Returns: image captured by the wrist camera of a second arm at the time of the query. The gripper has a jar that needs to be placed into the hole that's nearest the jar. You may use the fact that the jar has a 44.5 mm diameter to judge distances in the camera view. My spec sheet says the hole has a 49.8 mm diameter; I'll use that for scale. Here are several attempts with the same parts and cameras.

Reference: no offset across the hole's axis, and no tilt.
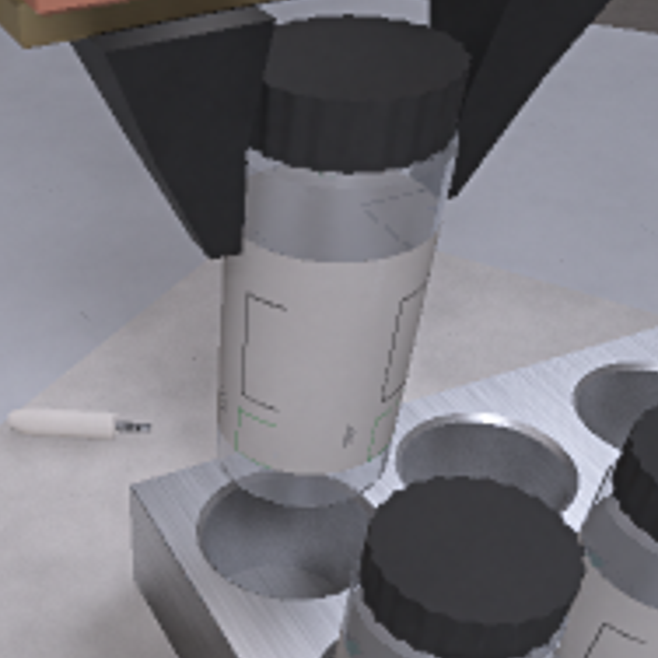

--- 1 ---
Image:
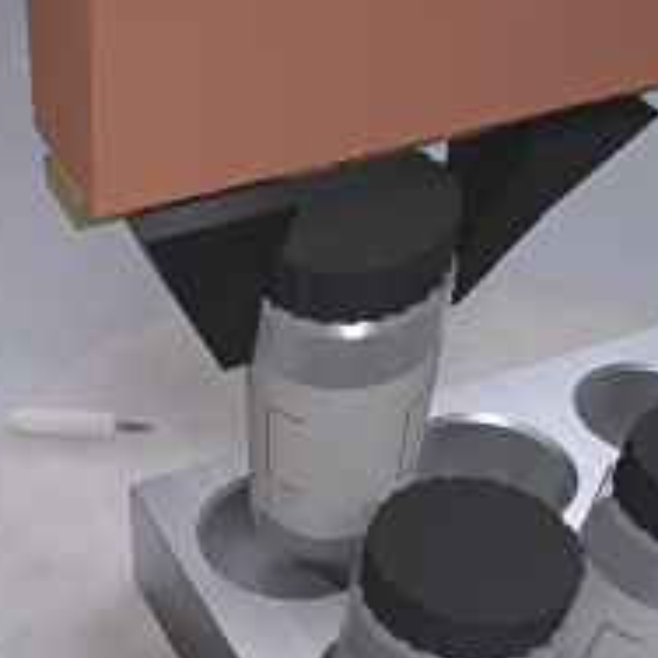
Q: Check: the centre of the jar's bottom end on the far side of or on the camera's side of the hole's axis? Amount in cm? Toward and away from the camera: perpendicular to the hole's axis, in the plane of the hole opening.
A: 0.80 cm to the far side
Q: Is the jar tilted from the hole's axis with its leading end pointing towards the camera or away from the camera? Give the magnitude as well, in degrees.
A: 10° away
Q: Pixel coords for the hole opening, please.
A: (290, 530)
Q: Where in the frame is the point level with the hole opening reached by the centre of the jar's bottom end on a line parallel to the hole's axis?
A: (326, 516)
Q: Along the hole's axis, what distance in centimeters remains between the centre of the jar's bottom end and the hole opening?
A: 0.57 cm
